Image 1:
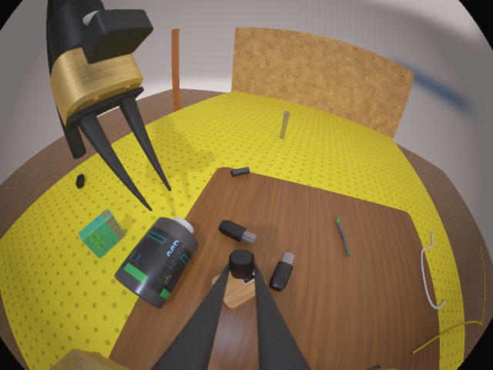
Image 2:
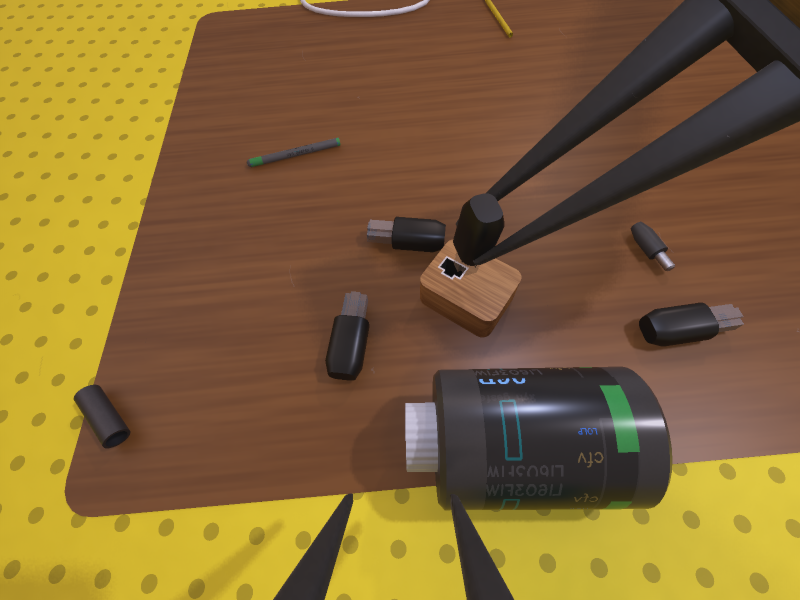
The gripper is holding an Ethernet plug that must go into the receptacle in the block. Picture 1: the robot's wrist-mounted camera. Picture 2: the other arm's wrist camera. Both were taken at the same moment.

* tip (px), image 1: (242, 276)
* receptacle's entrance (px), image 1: (248, 277)
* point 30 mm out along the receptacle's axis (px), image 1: (252, 266)
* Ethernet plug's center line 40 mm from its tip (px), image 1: (241, 259)
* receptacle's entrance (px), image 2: (453, 267)
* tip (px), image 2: (465, 264)
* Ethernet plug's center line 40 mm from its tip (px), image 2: (483, 215)
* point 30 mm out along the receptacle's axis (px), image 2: (458, 231)
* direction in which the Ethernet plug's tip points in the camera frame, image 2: [-0.03, 0.42, 0.91]
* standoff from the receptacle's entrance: 12 mm
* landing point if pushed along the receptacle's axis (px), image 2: (463, 277)
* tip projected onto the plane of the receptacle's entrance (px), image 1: (241, 280)
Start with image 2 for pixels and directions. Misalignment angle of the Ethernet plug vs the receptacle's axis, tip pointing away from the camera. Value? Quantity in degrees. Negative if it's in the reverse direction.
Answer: 3.1
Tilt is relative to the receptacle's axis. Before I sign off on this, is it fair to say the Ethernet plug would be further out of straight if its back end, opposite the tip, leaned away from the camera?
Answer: No
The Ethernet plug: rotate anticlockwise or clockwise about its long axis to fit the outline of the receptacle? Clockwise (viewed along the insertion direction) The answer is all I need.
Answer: anticlockwise
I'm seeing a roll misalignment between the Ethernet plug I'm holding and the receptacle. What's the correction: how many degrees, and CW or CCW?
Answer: 36.3° CCW
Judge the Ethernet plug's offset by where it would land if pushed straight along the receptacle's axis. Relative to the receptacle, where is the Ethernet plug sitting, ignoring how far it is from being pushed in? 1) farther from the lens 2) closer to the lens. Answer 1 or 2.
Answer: 2
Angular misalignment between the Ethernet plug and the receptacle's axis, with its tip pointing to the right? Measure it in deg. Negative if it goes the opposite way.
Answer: -4.7
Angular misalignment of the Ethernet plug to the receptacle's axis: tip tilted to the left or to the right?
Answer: left
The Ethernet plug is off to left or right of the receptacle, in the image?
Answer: Right
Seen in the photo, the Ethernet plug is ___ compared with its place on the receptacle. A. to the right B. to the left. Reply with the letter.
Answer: A
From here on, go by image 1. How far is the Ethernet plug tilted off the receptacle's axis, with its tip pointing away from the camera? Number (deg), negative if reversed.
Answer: 3.7
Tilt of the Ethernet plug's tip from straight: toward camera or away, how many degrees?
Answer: Away, 3.7°
